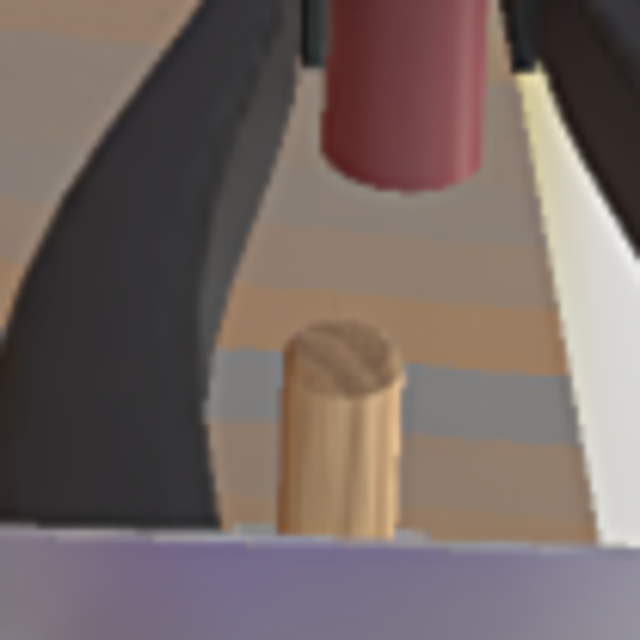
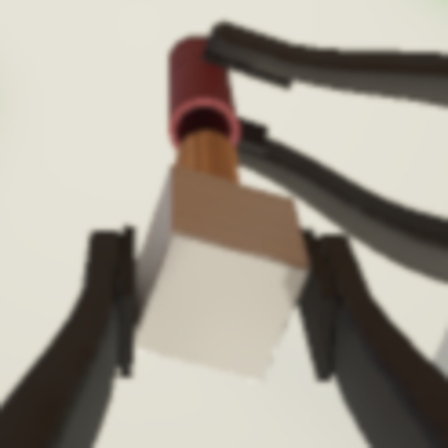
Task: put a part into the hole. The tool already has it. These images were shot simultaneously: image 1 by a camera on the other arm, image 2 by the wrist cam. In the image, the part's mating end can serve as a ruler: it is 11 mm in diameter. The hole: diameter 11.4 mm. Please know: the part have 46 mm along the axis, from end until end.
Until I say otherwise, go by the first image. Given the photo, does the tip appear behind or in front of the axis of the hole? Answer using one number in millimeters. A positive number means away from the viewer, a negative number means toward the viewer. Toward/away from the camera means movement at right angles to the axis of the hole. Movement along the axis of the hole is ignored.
2
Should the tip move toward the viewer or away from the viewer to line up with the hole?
Toward
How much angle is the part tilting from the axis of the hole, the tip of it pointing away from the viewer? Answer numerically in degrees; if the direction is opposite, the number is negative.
-1
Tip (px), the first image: [342, 348]
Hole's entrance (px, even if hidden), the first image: [401, 150]
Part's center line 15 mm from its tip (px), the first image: [337, 493]
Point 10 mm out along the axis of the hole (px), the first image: [398, 254]
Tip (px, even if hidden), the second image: [206, 157]
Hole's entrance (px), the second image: [203, 131]
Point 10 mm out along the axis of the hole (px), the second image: [206, 154]
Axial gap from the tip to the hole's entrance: 21 mm
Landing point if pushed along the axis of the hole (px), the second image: [201, 107]
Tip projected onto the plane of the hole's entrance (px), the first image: [347, 137]
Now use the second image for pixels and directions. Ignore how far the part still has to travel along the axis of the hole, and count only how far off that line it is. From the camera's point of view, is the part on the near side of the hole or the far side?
The near side.
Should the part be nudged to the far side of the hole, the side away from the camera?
Yes
